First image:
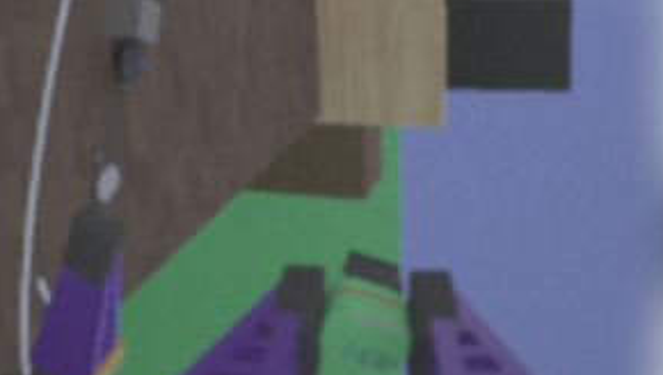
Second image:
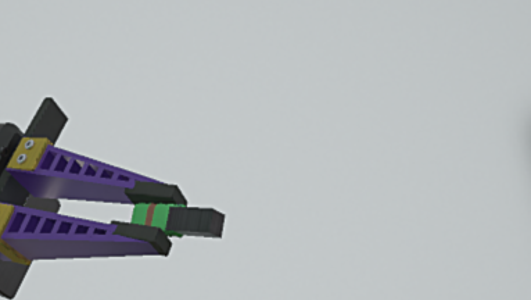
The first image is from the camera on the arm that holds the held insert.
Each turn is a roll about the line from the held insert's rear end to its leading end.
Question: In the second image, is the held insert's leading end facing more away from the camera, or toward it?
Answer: toward
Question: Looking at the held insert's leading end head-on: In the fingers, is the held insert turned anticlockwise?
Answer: yes
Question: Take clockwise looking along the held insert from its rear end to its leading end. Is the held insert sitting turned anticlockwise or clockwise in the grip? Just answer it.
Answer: clockwise
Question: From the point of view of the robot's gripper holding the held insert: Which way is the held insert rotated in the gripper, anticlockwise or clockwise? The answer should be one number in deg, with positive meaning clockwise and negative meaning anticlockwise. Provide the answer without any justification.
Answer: 16
